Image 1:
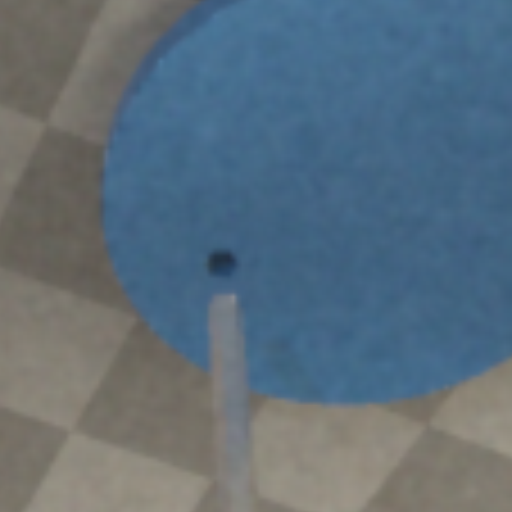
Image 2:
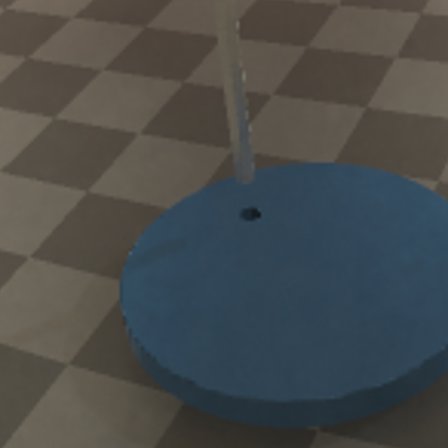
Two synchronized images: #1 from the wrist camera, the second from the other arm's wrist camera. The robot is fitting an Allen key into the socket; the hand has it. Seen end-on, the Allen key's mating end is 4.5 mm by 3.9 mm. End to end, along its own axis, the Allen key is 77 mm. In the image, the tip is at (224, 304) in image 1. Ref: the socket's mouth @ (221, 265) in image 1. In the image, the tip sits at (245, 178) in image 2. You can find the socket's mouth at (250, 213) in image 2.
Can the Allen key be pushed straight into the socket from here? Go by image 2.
Yes. It's lined up and straight, so push it straight in.
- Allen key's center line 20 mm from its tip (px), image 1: (231, 401)
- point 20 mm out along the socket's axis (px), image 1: (228, 354)
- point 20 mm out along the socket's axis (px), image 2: (240, 136)
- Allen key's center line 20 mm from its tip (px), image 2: (235, 98)
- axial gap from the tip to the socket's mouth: 9 mm
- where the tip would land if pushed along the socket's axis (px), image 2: (250, 213)
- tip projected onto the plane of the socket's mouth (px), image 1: (221, 265)
